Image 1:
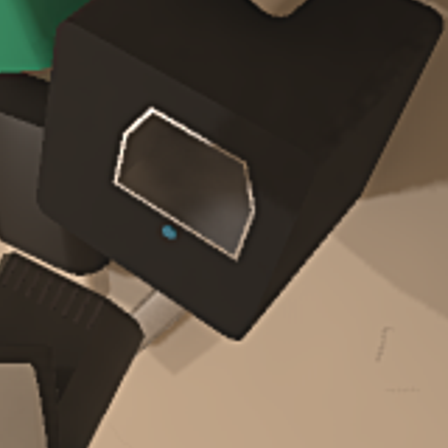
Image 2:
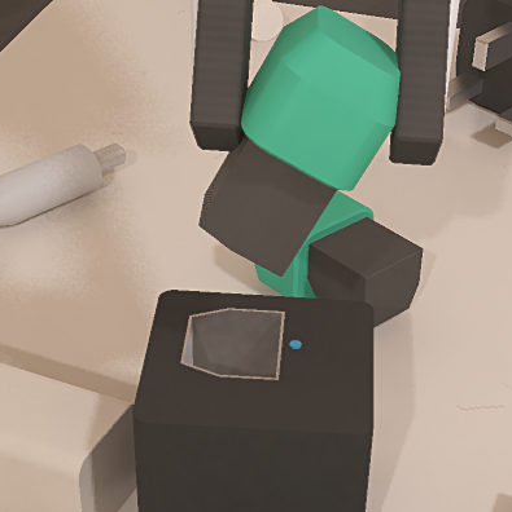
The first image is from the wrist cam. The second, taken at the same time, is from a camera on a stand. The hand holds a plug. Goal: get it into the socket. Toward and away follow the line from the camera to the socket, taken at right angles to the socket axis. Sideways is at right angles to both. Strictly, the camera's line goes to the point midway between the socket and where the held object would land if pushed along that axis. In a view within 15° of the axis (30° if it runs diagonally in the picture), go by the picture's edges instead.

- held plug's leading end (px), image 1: (71,288)
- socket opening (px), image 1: (185,179)
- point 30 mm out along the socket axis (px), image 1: (38,326)
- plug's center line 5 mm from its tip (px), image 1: (51,326)
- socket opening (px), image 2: (233,342)
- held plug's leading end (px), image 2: (242,232)
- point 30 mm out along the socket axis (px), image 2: (234,188)
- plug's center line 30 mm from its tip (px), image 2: (338,73)
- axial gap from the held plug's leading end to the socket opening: 22.5 mm
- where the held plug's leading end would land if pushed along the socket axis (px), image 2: (240,345)
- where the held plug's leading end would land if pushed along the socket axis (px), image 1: (177,182)
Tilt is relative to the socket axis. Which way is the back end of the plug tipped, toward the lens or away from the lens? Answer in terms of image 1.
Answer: Away from the lens
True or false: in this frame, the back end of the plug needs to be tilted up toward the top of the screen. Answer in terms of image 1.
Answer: True
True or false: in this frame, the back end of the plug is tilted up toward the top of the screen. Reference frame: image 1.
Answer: False
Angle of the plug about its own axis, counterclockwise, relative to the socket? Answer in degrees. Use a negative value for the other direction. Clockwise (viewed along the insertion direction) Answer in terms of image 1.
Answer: 0
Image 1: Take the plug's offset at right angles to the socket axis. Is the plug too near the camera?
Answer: No
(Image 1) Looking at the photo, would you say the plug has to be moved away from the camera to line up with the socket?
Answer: No
